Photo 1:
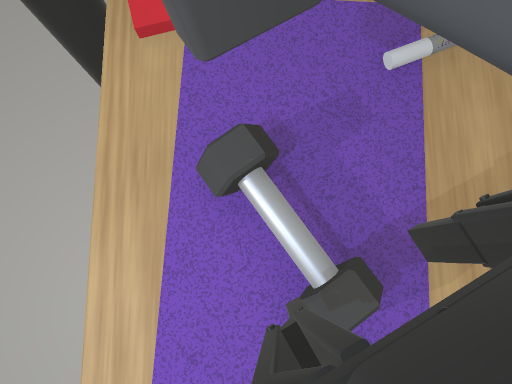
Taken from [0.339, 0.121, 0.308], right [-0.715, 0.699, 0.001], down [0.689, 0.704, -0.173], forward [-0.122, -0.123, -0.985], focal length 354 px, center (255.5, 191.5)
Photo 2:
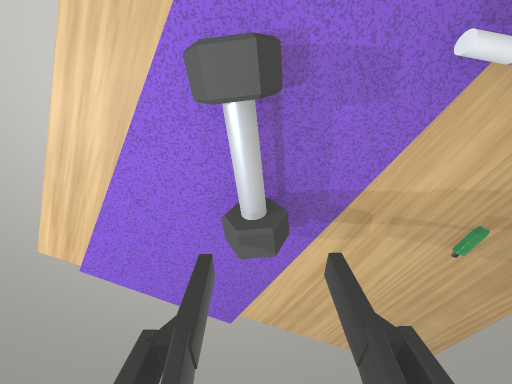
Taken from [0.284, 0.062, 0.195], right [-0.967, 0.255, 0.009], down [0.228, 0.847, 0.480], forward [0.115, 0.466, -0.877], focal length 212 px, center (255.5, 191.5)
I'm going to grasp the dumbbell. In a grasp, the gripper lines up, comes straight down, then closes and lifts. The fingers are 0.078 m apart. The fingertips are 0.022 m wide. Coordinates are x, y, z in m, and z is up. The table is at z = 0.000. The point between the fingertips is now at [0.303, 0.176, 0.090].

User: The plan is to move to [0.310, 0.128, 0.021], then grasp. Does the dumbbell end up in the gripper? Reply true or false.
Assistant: true

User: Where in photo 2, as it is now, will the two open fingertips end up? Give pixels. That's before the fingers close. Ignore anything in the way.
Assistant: [200, 167] and [289, 167]
